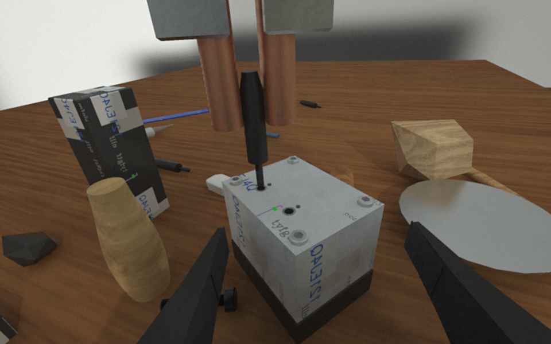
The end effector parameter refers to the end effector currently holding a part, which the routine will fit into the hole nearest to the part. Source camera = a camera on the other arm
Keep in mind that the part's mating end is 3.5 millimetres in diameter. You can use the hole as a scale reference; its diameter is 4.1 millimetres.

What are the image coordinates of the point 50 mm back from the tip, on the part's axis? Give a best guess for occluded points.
(249, 77)
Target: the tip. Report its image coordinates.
(260, 185)
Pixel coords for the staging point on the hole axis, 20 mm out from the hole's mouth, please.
(257, 150)
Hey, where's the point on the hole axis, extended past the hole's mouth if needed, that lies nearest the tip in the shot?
(260, 187)
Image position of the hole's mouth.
(260, 188)
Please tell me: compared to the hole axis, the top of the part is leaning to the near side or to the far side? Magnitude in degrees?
0.0°
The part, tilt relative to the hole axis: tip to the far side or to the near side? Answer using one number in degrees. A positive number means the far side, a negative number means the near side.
0.0
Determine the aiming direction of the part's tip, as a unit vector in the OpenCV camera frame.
[0.05, 0.87, 0.50]
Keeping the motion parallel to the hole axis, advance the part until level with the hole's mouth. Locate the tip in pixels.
(260, 185)
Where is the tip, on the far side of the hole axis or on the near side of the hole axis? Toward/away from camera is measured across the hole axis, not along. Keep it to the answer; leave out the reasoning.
far side
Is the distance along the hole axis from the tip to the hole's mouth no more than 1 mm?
yes
